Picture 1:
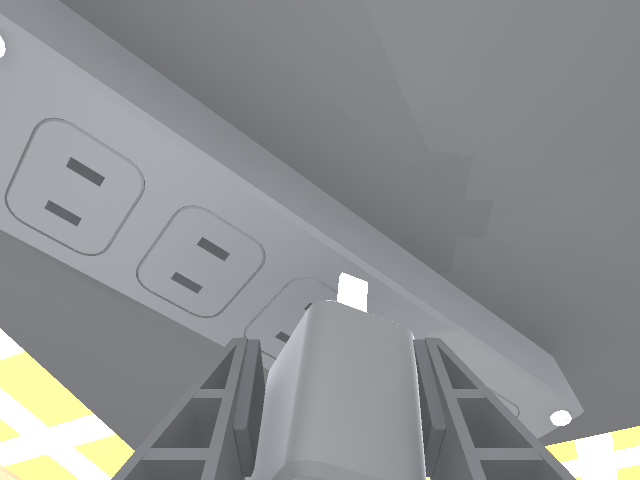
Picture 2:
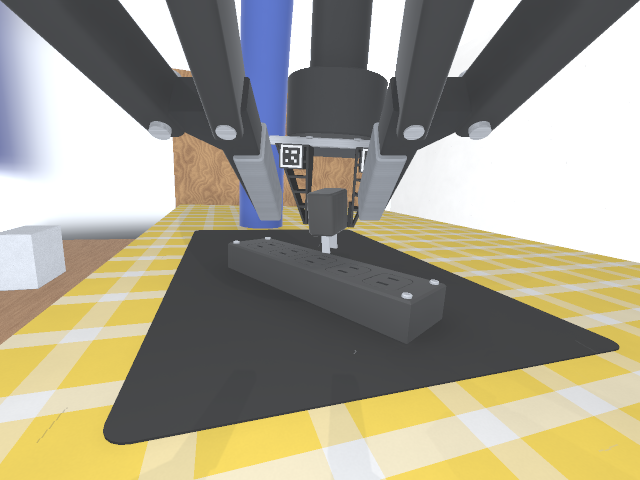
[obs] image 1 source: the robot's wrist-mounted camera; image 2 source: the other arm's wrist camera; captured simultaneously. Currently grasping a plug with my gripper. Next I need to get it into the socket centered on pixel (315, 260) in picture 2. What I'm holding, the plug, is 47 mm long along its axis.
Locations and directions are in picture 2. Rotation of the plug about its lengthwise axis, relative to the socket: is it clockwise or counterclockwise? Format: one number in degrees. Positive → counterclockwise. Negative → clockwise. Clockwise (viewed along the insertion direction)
15
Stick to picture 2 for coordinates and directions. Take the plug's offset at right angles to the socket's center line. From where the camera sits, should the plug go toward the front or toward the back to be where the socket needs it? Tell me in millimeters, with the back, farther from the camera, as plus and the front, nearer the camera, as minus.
-14.0 mm
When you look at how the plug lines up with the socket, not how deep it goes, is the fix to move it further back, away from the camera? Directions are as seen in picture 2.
No
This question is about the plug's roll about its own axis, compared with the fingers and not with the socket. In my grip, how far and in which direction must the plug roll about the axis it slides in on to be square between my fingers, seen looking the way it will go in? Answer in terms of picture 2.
23° counterclockwise
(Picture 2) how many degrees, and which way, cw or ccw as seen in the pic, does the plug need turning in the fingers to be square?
23° ccw
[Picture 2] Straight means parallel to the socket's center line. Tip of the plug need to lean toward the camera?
Yes
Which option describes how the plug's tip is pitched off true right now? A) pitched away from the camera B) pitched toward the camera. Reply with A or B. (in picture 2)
A
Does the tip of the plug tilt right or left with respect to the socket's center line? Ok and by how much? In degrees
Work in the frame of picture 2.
Right, 5°
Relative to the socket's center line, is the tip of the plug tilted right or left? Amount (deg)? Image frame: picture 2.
Right, 5°
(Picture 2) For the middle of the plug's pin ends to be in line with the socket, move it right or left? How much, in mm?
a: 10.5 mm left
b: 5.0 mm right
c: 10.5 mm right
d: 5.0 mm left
a
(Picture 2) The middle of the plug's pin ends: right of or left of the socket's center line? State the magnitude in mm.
Right, 10.5 mm
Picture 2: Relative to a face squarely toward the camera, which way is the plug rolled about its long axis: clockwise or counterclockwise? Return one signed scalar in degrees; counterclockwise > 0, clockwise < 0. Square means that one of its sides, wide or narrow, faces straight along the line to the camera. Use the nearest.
-28
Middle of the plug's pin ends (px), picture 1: (341, 295)
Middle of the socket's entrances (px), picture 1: (303, 326)
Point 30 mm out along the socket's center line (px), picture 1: (297, 430)
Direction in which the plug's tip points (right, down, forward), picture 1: [0.10, -0.63, 0.77]
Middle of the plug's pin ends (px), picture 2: (329, 250)
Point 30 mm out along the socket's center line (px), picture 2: (317, 220)
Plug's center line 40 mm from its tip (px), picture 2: (327, 200)
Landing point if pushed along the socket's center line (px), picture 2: (329, 256)
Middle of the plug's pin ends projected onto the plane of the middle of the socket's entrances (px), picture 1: (341, 282)
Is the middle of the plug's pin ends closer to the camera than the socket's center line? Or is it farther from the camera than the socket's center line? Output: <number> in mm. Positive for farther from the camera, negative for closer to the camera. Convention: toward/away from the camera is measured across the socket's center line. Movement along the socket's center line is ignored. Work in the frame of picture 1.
-14.8
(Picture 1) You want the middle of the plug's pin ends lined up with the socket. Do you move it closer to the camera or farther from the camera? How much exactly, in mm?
Farther, 14.8 mm
